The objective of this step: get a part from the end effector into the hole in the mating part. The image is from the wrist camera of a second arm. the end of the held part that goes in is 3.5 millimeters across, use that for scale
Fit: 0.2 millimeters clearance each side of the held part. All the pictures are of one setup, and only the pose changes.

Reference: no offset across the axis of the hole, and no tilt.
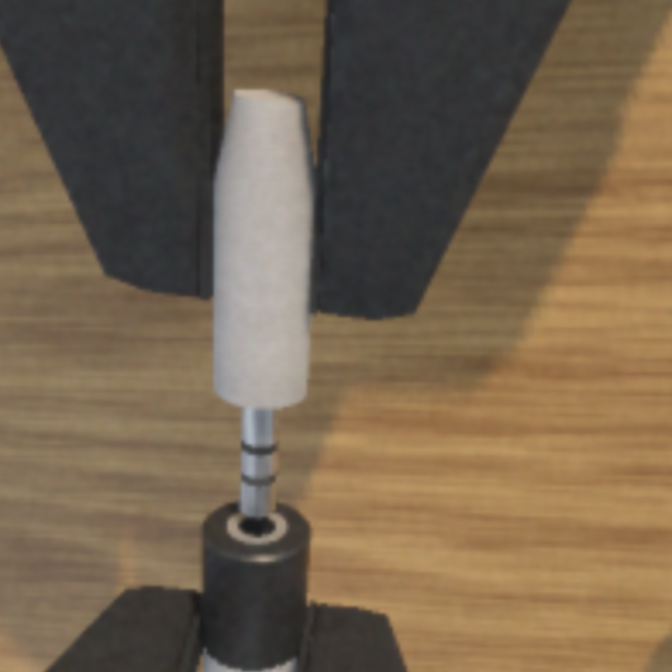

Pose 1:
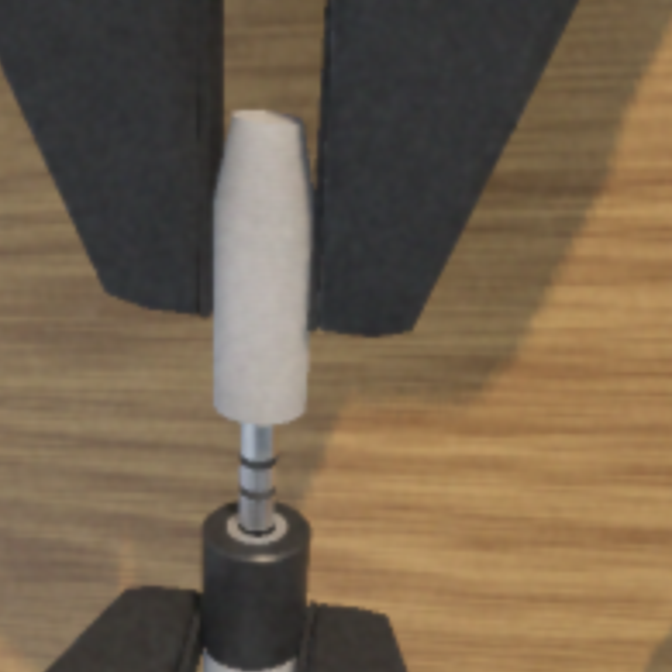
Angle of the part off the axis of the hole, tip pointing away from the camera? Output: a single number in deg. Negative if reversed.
0
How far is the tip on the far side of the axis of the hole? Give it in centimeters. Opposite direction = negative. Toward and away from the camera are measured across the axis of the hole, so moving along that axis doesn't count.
-0.01
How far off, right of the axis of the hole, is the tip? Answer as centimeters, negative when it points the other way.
0.00
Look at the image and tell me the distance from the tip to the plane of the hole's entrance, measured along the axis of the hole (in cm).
0.01

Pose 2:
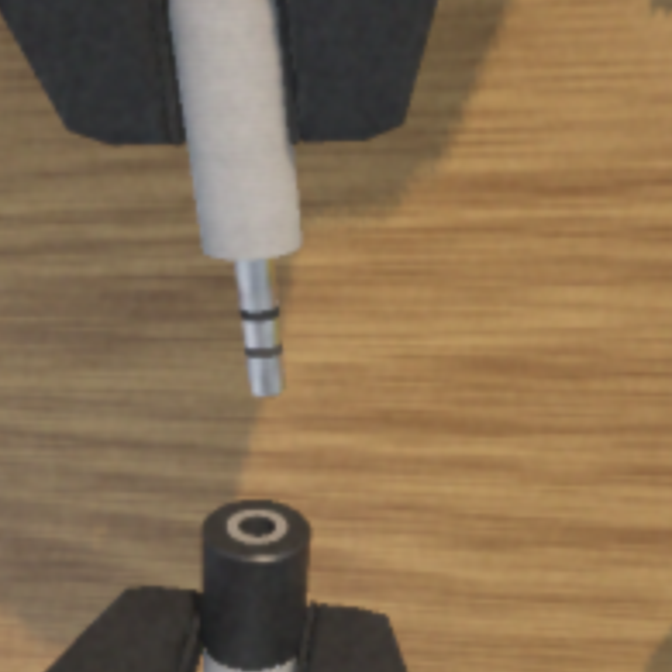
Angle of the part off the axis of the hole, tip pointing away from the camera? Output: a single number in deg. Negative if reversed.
-2
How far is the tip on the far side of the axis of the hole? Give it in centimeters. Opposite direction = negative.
0.09
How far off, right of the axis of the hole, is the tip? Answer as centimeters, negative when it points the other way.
0.08
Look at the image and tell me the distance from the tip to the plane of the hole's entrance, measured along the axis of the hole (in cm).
1.48

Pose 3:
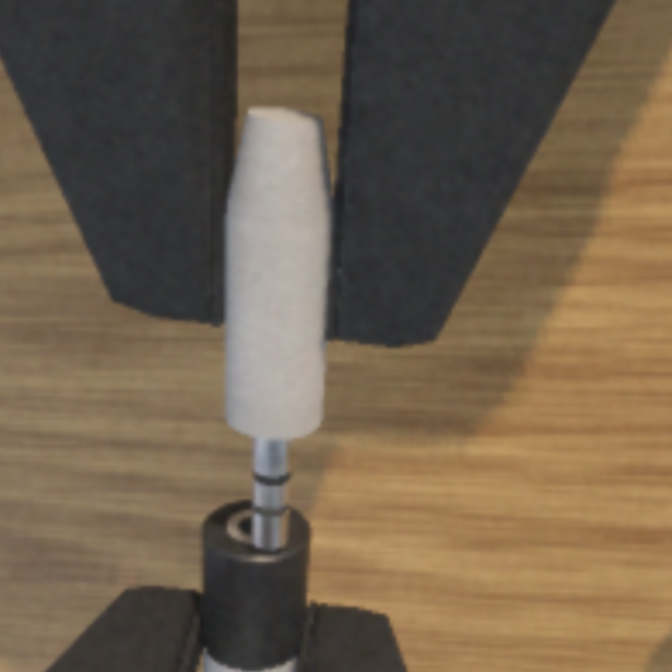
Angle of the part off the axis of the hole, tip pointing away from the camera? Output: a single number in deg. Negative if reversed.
0
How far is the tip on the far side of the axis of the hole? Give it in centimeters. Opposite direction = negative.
-0.45
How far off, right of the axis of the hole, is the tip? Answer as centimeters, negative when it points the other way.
0.13
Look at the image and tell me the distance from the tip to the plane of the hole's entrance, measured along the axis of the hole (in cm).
0.12

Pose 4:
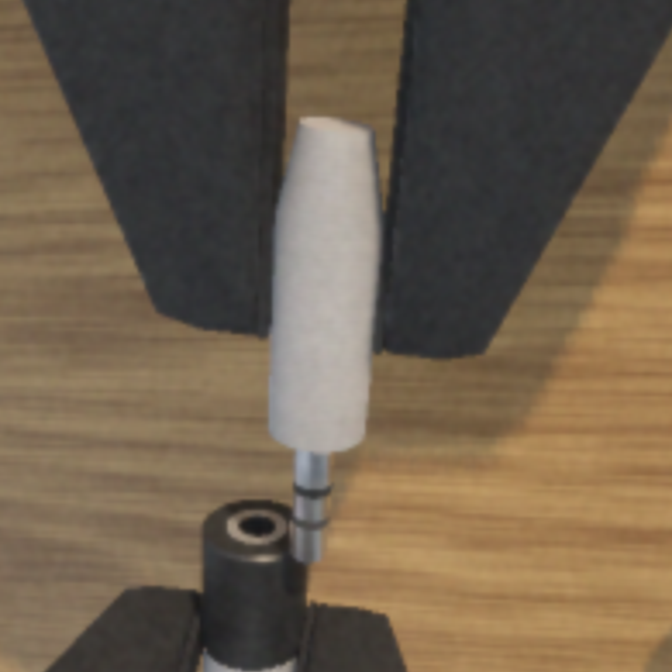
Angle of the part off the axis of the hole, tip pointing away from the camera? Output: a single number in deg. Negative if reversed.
0
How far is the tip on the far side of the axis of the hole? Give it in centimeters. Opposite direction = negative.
-0.64
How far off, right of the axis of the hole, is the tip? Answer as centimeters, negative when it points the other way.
0.52
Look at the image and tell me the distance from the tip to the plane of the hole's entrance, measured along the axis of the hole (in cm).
0.12
